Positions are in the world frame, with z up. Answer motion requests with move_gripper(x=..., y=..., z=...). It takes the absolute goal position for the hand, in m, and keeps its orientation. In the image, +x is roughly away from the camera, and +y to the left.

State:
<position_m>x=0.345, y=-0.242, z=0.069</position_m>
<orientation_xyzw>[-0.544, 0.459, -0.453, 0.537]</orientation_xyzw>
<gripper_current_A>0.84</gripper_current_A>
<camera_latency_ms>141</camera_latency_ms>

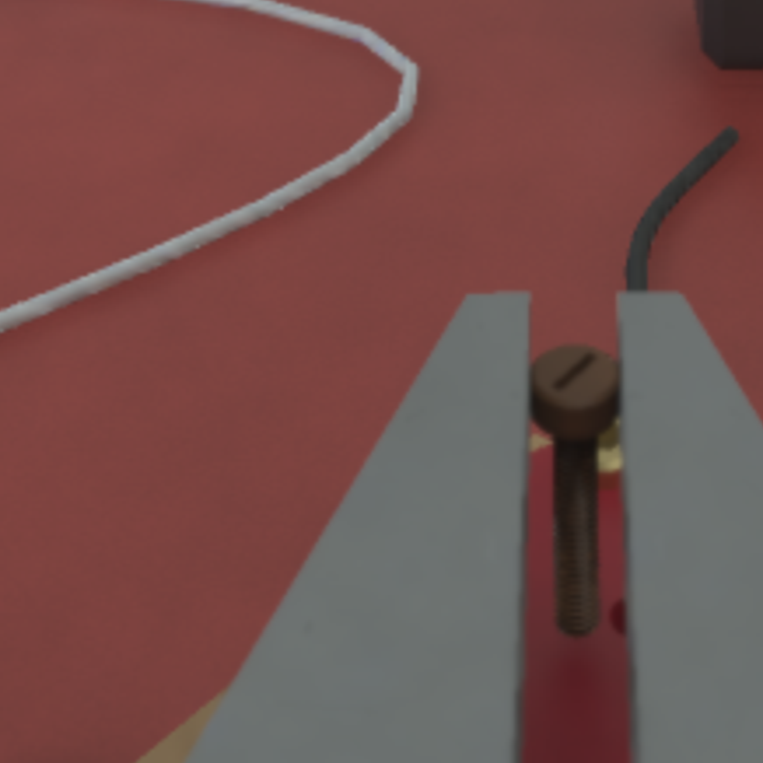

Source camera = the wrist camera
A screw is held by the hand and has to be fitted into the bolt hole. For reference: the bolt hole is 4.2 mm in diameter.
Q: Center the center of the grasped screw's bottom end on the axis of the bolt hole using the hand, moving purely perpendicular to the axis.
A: move_gripper(x=0.348, y=-0.246, z=0.069)

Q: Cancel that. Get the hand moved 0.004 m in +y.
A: move_gripper(x=0.345, y=-0.238, z=0.069)
